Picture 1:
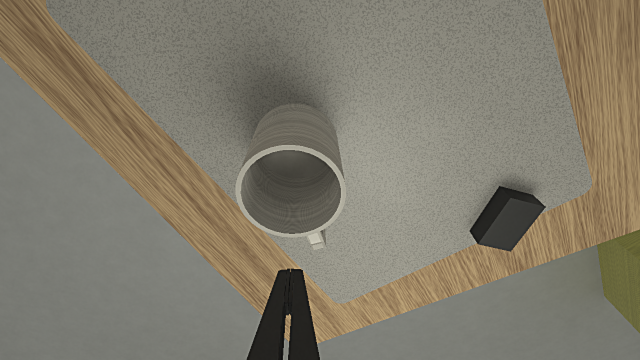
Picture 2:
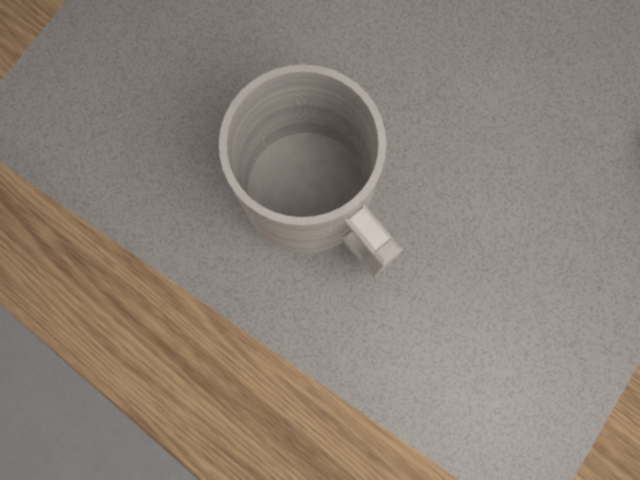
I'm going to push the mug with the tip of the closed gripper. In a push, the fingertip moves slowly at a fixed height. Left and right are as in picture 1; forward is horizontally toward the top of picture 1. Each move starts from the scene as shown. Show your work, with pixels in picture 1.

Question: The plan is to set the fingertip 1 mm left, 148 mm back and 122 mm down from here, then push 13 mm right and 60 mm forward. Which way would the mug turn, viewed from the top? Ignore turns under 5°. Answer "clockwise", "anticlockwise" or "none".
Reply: Center of mass: (296, 168)
Path: (304, 288) to (319, 236)
Looking along the push, its line passes 27 mm right of the center of mass.
Pushing on the right turns it counterclockwise.
Answer: anticlockwise

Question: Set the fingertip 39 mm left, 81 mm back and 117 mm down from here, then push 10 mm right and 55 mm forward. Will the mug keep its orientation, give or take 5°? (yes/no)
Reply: Center of mass: (296, 168)
Path: (254, 235) to (260, 173)
Looking along the push, its line passes 26 mm left of the center of mass.
Pushing on the left turns it clockwise.
Answer: no
